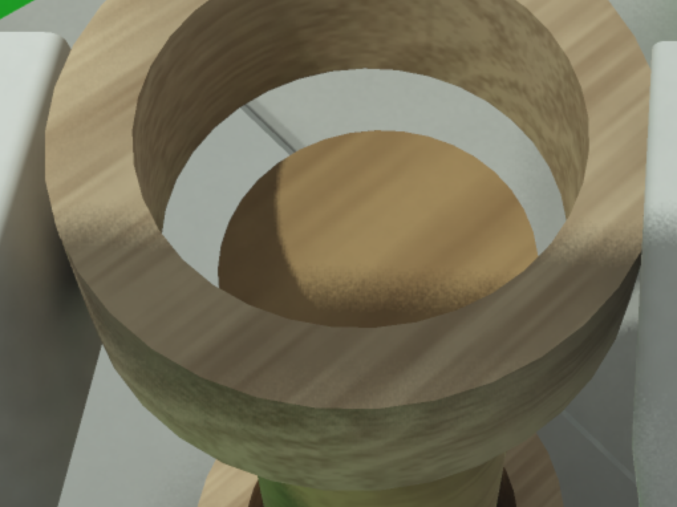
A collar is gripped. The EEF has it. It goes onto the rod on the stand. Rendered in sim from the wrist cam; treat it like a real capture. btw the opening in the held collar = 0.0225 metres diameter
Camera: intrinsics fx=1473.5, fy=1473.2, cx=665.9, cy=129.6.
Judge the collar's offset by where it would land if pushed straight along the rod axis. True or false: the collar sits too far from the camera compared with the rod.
True
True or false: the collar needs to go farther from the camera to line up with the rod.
False
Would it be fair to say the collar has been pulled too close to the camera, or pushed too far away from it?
pushed
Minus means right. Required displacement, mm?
-0.6 mm
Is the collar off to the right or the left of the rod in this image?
The left
